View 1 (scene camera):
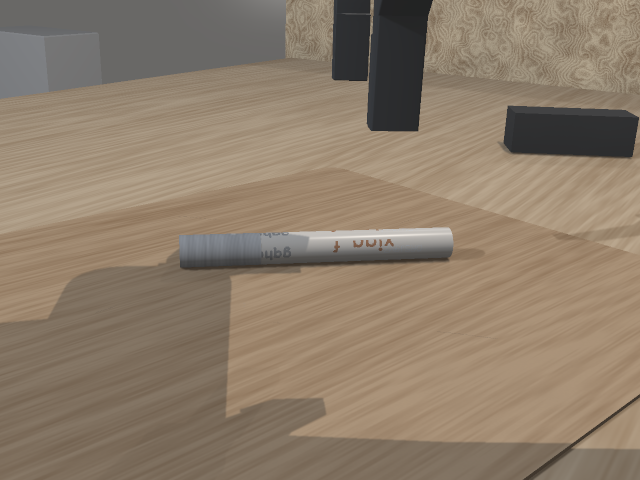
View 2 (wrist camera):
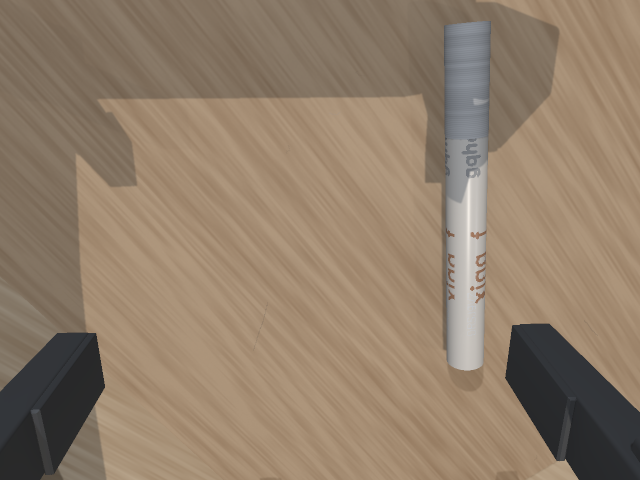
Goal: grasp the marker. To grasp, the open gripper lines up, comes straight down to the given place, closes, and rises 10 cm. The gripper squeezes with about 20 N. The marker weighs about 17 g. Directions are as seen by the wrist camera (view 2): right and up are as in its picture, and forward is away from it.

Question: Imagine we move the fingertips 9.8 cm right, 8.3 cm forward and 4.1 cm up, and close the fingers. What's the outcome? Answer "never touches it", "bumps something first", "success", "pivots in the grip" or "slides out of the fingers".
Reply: success
